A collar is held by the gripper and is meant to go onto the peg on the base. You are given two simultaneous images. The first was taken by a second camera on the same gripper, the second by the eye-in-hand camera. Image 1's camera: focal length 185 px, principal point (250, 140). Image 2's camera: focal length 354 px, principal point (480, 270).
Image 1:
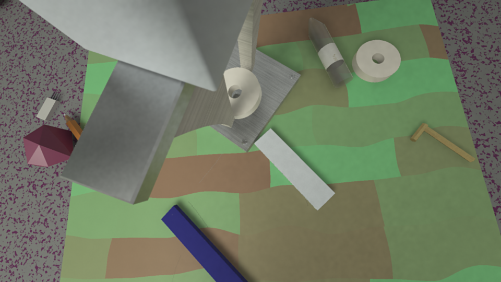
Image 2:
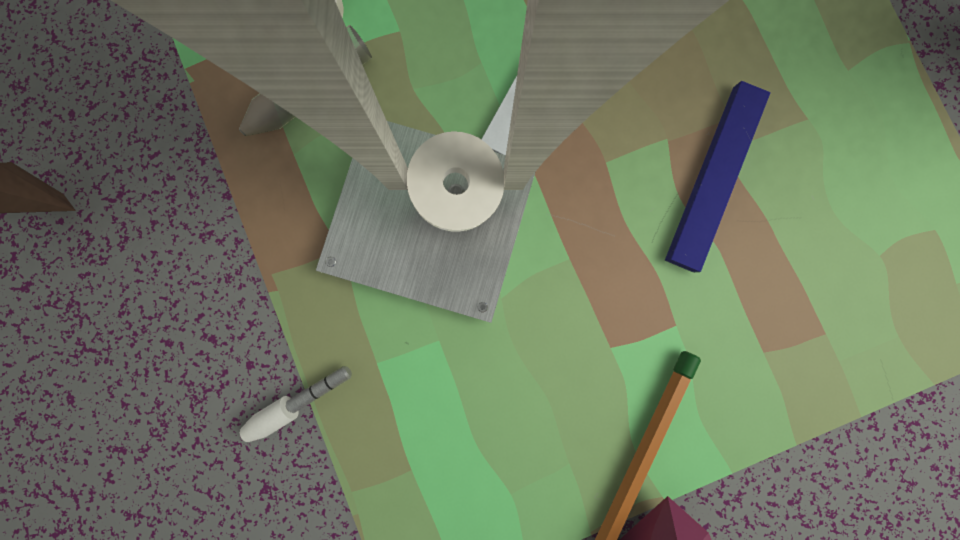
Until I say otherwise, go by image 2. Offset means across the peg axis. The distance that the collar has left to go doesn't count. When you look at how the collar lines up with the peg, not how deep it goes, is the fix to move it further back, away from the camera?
No

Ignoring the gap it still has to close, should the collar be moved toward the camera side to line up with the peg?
Yes

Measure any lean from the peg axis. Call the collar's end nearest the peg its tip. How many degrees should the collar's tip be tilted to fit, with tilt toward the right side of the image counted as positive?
5°

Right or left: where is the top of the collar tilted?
right

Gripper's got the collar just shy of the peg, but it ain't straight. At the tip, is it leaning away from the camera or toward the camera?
Away

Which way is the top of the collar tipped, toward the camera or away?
toward

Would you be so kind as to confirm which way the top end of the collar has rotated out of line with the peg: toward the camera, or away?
Toward
